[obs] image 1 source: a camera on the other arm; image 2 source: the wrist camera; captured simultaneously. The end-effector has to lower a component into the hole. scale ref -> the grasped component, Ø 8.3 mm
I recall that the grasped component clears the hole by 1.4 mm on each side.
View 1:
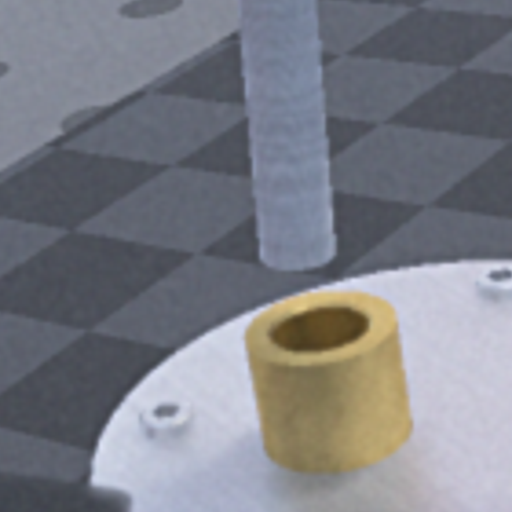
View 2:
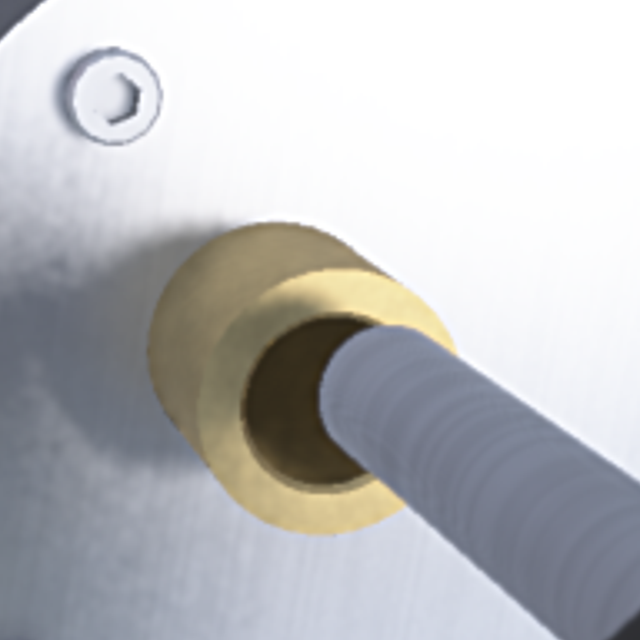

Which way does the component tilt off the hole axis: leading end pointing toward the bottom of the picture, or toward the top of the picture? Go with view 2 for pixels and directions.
up
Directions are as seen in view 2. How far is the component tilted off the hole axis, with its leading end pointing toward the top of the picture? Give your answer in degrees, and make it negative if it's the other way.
2
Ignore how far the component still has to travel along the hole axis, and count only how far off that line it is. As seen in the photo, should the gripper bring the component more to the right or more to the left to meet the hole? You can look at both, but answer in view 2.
It should bring it more to the left.
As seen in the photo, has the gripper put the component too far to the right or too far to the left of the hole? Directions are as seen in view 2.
It has put it too far to the right.
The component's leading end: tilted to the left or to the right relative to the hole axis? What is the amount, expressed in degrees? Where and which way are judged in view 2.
left, 4°
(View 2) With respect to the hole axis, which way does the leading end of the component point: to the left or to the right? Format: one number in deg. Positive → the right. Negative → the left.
-4
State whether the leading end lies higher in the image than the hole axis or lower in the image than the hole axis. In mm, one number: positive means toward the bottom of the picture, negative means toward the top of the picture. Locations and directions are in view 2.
-3.1
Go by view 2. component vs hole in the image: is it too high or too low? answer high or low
high
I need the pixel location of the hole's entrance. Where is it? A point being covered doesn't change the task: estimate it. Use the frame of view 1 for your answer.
(320, 326)
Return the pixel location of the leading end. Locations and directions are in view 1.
(297, 254)
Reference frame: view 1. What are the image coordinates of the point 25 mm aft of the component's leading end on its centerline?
(280, 42)
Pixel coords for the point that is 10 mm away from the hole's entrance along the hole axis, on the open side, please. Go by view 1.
(307, 246)
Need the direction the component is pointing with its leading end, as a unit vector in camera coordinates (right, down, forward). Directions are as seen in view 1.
[0.06, 0.91, 0.40]
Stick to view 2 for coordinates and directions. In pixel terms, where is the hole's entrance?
(332, 403)
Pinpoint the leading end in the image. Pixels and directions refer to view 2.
(386, 392)
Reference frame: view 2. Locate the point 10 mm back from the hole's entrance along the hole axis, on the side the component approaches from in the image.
(385, 454)
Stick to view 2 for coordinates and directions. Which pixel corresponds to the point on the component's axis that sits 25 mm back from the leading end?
(595, 556)
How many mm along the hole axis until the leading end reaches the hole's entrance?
7.8 mm
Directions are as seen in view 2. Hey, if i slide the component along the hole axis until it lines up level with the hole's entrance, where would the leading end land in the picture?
(344, 355)
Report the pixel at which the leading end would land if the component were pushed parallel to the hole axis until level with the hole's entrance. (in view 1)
(308, 316)
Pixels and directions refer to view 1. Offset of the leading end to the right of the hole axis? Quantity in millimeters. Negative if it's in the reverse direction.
-1.2
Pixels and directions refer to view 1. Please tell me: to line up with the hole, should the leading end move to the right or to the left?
right
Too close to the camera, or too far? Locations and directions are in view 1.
Too far.
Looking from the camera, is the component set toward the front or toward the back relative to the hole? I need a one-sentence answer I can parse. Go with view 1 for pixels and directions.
It is set toward the back.
